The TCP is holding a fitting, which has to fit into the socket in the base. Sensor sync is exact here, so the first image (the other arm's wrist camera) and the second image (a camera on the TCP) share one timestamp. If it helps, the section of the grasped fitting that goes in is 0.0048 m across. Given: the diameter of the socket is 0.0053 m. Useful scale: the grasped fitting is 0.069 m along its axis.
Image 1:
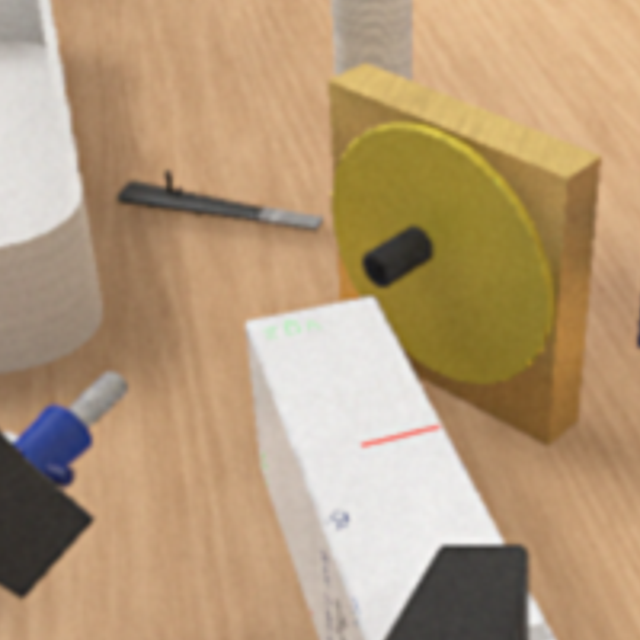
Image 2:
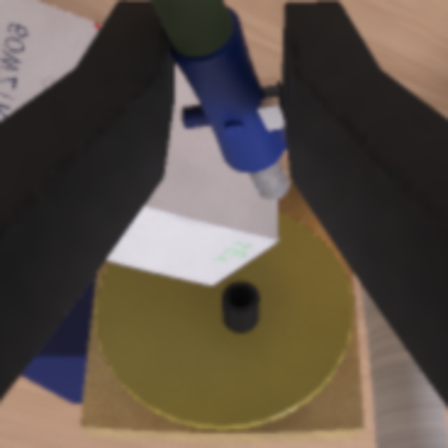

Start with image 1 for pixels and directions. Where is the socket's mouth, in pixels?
(375, 270)
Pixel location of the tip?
(116, 383)
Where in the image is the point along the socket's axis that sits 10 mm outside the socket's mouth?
(338, 294)
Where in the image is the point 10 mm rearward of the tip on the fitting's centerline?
(74, 422)
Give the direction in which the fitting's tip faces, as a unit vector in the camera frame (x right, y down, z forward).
[0.37, -0.53, 0.76]
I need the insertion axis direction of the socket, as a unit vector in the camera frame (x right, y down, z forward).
[0.59, -0.43, 0.69]
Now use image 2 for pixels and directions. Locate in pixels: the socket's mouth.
(240, 297)
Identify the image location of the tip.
(273, 187)
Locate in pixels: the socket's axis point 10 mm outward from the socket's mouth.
(240, 278)
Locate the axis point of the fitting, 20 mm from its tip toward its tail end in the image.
(237, 109)
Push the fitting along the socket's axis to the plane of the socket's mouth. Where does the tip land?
(266, 315)
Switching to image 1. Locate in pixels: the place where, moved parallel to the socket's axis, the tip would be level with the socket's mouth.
(355, 242)
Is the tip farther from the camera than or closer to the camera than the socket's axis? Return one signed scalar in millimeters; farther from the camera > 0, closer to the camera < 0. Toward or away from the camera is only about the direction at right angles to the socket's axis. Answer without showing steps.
0.7
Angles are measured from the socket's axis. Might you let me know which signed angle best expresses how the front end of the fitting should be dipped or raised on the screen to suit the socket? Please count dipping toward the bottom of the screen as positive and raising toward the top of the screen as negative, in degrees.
+11°
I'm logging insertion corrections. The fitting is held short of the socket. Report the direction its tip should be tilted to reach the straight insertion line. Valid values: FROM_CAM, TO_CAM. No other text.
TO_CAM
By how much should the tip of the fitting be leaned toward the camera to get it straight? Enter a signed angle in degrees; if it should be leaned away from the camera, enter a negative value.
10°
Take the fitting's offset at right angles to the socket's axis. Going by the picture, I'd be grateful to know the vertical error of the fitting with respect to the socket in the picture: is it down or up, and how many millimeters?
Up, 6.6 mm
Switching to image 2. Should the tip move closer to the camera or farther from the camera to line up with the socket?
Farther
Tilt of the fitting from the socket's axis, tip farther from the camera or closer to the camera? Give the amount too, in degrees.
1° closer
